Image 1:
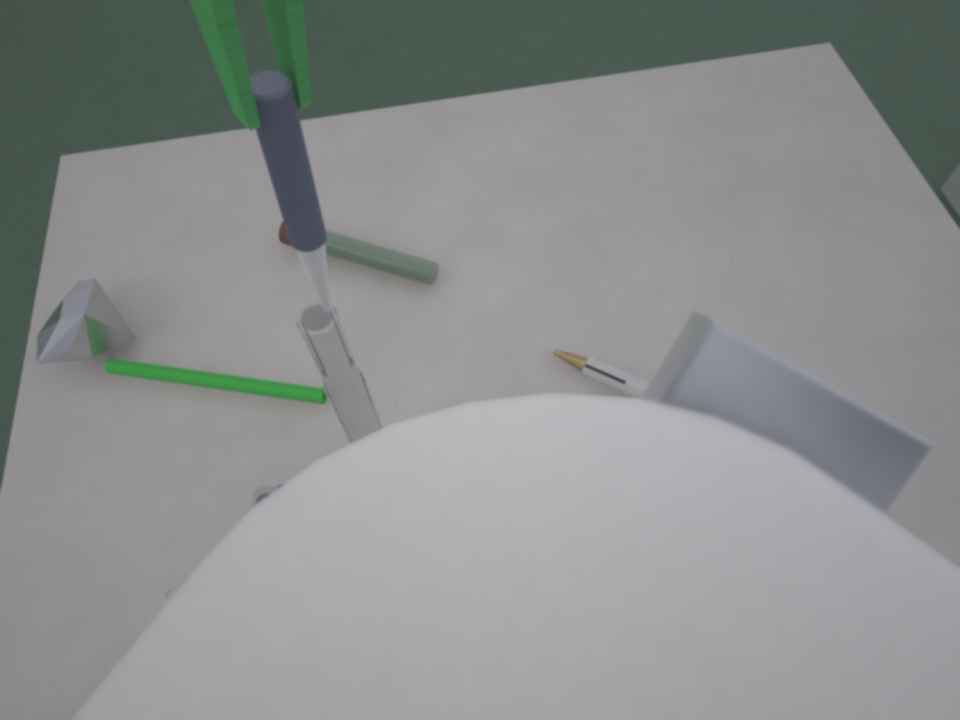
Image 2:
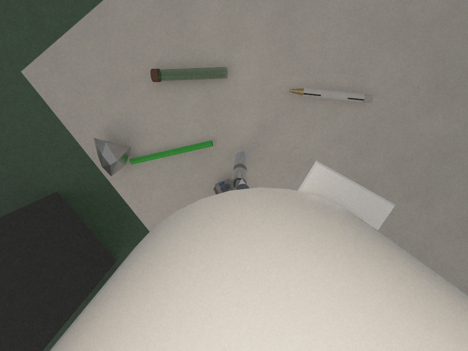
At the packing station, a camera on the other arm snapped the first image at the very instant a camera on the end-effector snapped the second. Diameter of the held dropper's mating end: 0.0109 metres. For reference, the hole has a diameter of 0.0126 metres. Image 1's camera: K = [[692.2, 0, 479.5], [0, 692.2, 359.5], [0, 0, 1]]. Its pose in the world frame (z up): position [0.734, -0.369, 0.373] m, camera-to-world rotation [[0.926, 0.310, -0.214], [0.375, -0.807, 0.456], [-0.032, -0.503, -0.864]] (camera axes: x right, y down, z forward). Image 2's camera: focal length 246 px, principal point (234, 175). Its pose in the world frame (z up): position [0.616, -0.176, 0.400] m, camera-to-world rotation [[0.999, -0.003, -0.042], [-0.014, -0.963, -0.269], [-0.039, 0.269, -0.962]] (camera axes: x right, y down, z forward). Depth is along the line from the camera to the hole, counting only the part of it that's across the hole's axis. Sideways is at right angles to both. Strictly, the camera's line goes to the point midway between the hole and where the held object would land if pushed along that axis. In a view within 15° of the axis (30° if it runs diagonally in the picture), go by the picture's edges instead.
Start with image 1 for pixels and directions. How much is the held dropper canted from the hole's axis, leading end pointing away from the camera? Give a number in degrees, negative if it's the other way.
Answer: -1
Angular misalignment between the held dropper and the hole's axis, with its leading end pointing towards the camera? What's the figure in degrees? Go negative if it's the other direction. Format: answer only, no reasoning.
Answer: 1
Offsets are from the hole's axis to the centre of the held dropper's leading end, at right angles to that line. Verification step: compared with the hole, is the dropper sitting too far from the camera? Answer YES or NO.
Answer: YES
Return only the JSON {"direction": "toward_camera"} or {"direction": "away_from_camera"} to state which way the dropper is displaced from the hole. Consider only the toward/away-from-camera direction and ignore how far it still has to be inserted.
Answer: {"direction": "away_from_camera"}
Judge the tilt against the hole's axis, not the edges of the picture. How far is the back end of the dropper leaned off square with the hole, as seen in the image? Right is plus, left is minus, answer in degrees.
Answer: 4°
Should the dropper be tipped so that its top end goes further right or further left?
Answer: left
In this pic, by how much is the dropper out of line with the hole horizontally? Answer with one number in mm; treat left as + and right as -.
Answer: -5 mm
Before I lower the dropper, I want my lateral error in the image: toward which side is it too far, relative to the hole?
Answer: The right.
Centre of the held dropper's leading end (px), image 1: (327, 311)
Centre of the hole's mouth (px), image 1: (316, 317)
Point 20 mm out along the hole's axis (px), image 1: (303, 287)
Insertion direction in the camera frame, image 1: [0.03, 0.50, 0.86]
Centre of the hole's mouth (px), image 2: (239, 183)
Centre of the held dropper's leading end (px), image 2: (241, 180)
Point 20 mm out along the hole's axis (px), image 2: (238, 189)
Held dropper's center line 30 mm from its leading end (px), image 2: (242, 187)
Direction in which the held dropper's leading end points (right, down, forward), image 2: [0.01, -0.21, 0.98]
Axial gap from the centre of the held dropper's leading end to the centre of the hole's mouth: 0 mm
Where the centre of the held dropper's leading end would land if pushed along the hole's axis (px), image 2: (241, 180)
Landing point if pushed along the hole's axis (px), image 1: (328, 311)
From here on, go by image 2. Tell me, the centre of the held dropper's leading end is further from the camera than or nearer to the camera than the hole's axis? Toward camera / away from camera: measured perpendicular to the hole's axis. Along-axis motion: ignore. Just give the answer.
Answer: Nearer
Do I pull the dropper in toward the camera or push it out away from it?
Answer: Push it out away from the camera, 4 mm.
